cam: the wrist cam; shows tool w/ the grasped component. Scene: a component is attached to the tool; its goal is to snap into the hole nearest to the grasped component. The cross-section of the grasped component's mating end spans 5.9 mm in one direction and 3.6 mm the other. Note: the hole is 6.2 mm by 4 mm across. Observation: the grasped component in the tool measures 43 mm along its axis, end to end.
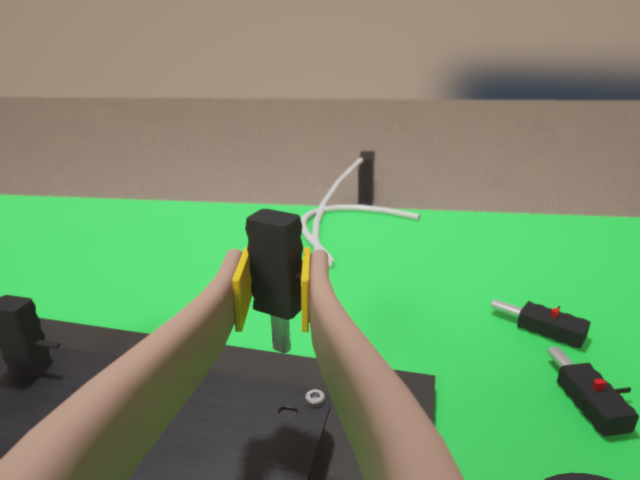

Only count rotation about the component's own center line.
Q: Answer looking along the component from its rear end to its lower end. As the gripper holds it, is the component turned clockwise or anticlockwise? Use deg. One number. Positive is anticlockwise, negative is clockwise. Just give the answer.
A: -28
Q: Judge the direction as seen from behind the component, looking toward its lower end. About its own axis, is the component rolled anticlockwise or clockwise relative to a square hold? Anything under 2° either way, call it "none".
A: Clockwise
